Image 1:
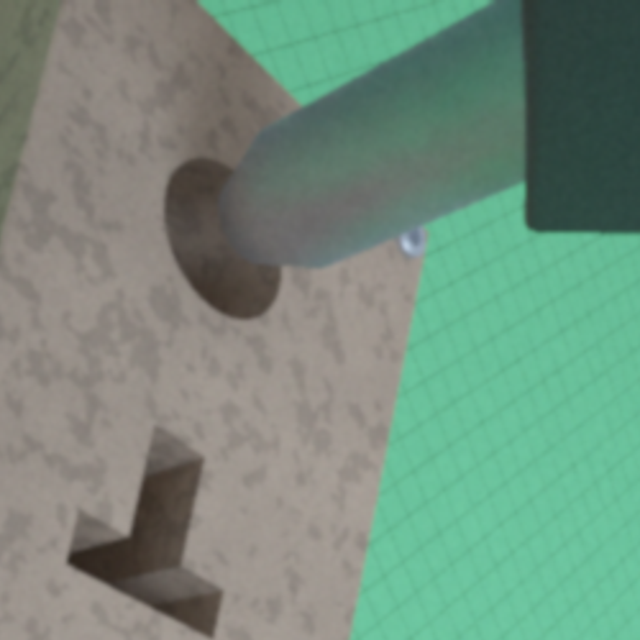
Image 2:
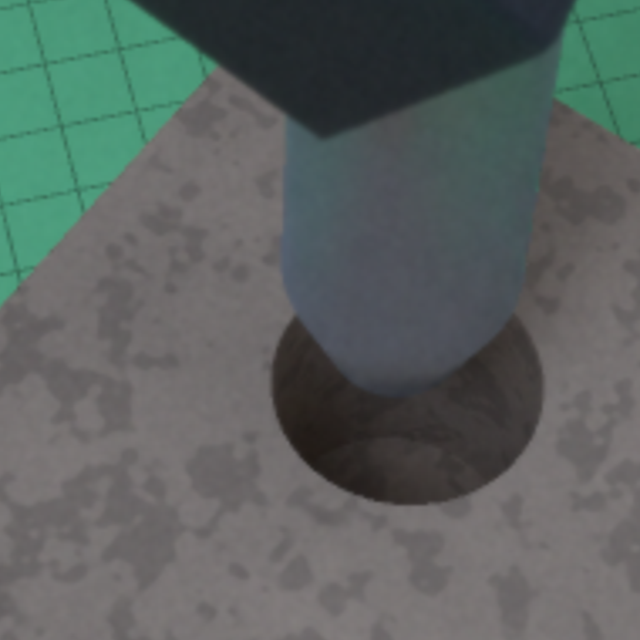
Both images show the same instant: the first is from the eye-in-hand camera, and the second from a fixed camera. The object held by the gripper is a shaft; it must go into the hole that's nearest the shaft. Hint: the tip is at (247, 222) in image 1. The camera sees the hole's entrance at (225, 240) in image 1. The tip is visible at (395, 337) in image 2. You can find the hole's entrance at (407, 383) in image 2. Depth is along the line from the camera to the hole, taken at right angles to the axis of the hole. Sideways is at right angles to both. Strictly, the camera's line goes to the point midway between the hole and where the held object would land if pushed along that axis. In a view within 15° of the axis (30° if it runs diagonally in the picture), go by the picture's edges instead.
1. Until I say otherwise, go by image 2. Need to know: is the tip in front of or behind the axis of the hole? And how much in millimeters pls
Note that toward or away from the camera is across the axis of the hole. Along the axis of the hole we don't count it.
0.3 mm behind
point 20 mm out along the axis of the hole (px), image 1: (316, 197)
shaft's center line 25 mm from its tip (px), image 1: (368, 163)
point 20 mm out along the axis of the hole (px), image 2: (420, 257)
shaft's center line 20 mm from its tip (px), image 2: (408, 204)
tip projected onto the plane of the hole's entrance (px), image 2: (392, 378)
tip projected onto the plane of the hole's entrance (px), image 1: (218, 237)
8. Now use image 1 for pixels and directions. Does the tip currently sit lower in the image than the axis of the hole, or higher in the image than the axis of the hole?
higher
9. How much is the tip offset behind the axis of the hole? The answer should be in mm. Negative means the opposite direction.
-1.1
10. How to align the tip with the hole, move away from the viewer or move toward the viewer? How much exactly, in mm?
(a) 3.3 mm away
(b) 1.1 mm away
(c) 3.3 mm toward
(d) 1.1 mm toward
b
